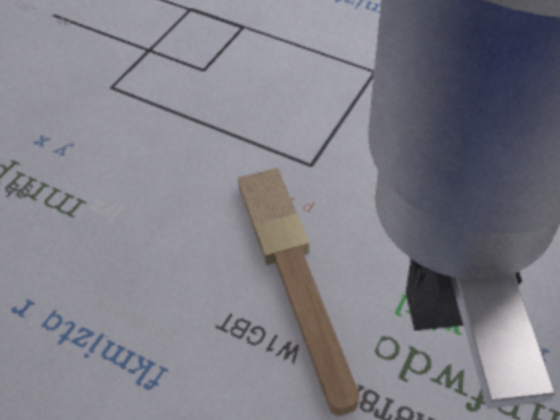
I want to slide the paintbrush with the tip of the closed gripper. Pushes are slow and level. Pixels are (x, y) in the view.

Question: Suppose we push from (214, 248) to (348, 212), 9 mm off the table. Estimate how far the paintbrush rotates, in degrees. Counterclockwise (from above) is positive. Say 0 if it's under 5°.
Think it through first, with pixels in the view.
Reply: In the view, it goes mostly right.
The center of mass is at (292, 266).
The push's line passes above the center of mass.
Pushing right, above the center of mass, turns it clockwise.
Answer: -41
